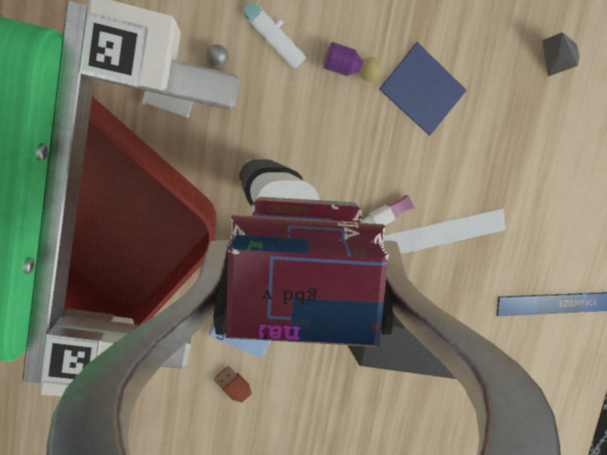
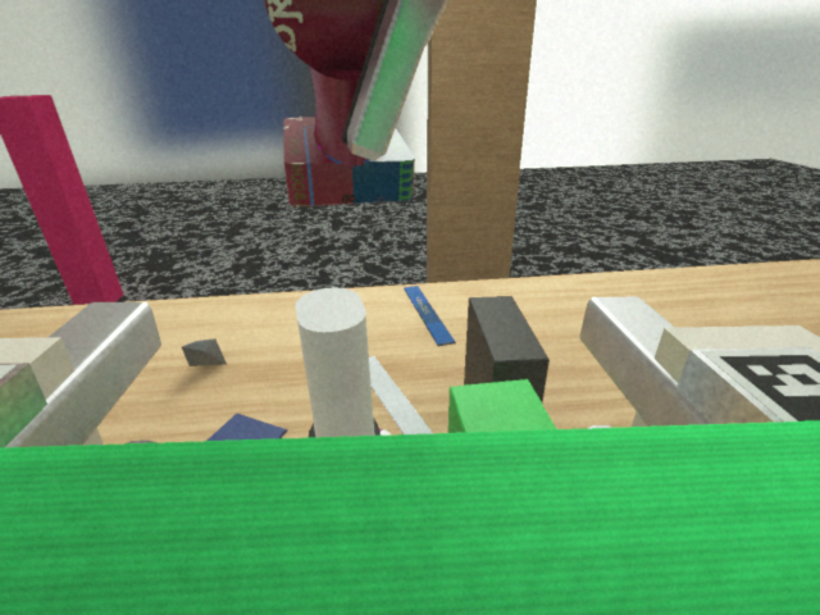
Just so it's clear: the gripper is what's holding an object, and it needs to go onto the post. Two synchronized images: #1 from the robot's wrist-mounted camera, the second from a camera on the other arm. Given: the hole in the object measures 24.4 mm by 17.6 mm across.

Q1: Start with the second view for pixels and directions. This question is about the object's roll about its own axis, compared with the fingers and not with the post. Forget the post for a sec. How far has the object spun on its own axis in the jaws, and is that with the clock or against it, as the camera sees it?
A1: 4 degrees with the clock
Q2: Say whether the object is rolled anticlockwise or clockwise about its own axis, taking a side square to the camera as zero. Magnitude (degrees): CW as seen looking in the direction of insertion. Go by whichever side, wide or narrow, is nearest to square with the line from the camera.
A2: Anticlockwise, 5°
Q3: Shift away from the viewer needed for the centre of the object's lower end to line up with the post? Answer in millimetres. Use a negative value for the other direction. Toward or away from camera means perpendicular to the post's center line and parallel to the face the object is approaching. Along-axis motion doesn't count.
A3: -1.5
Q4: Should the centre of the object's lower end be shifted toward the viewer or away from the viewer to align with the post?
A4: Toward
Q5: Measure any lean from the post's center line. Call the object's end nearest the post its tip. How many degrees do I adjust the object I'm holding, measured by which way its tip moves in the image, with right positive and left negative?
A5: 2°
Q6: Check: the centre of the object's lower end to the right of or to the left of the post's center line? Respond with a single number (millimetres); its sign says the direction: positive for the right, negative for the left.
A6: 6.7
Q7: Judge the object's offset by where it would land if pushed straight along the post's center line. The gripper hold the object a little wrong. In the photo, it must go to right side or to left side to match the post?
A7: Left side
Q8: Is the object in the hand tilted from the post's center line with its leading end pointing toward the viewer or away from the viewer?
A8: Away
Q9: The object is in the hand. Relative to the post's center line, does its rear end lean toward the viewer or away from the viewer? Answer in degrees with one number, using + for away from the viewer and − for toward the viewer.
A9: -9
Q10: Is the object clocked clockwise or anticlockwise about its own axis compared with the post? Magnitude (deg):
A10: Clockwise, 4°
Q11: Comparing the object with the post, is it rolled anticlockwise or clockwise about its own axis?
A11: Clockwise
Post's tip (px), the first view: [288, 203]
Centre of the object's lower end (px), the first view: [304, 238]
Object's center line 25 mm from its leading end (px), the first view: [305, 260]
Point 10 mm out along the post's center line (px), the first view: [292, 207]
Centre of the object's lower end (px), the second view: [345, 175]
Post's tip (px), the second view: [330, 307]
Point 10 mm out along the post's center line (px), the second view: [325, 272]
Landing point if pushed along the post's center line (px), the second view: [356, 302]
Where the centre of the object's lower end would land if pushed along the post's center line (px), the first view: [290, 221]
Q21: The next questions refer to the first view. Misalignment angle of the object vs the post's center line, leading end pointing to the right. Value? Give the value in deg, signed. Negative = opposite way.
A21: 9
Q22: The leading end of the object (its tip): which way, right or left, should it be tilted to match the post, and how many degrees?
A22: Left, 9°
